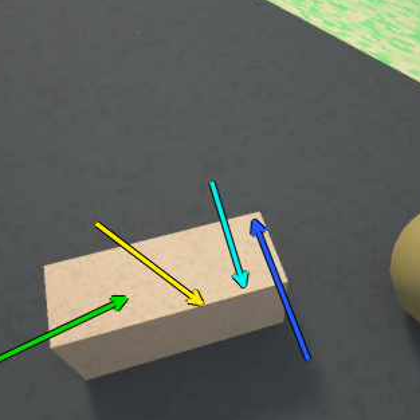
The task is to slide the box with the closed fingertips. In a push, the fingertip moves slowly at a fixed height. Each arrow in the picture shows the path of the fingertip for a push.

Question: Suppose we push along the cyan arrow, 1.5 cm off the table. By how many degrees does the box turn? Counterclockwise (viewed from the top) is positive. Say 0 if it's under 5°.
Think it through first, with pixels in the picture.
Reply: The push goes from (212, 183) to (243, 284).
In the picture, it goes mostly down.
The center of mass is at (172, 296). Projected to the push's height, it's at (174, 301).
The push's line passes right of the center of mass.
Pushing down, right of the center of mass, turns it clockwise.
Answer: -26
